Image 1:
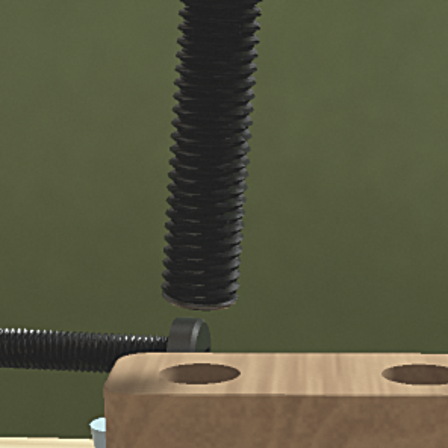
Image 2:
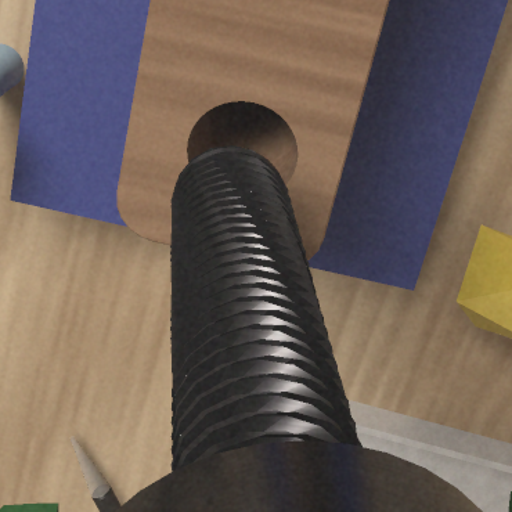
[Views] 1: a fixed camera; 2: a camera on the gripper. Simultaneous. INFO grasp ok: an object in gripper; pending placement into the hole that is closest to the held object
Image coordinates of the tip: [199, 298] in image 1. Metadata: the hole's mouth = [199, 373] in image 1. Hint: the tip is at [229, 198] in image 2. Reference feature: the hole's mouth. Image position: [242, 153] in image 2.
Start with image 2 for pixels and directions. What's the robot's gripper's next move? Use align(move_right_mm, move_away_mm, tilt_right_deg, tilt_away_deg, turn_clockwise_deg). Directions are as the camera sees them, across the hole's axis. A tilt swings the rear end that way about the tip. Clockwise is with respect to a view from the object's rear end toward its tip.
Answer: align(0.8, 0.2, -7, 5, 0)

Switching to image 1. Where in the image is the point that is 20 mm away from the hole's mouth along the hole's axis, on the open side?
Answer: [198, 296]

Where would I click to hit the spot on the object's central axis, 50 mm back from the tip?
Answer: [213, 100]

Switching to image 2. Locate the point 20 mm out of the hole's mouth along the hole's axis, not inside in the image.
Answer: [233, 201]

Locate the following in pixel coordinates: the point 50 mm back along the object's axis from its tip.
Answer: [252, 360]

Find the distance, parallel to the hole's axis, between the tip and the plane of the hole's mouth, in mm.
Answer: 19.5 mm

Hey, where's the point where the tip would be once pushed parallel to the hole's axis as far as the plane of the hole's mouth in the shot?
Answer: [238, 151]

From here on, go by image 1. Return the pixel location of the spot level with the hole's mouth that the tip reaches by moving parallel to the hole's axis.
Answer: [200, 372]
